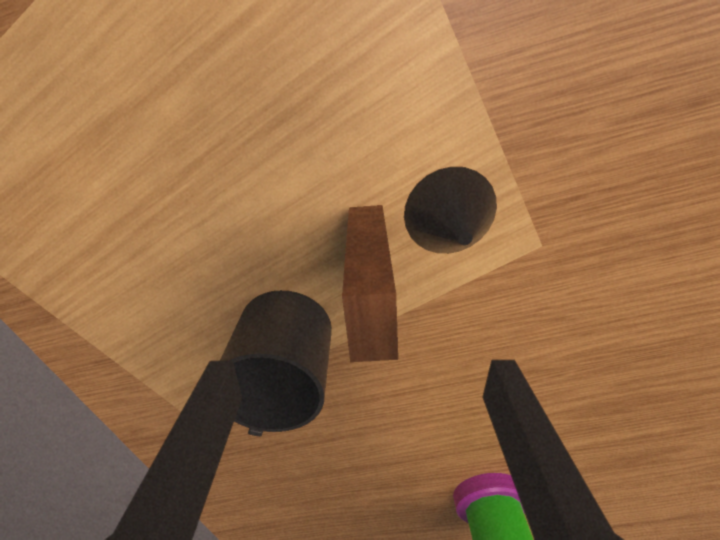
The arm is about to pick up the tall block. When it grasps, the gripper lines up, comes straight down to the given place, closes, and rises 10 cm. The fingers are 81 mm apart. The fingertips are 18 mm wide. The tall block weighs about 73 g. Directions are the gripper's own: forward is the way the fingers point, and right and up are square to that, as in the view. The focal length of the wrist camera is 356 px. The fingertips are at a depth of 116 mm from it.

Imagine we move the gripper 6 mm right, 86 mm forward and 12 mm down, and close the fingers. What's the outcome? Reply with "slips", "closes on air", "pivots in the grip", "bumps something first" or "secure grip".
secure grip

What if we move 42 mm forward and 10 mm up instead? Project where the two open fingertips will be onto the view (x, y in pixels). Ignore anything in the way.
(263, 284) and (459, 283)

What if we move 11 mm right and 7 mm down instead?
(273, 395) and (514, 394)

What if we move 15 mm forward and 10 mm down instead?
(253, 369) and (468, 368)

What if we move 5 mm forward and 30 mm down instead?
(256, 426) and (468, 425)

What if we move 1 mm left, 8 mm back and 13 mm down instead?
(233, 428) and (483, 427)

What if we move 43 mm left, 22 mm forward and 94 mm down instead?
(199, 477) and (357, 477)

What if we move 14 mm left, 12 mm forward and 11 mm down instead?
(216, 377) and (434, 376)
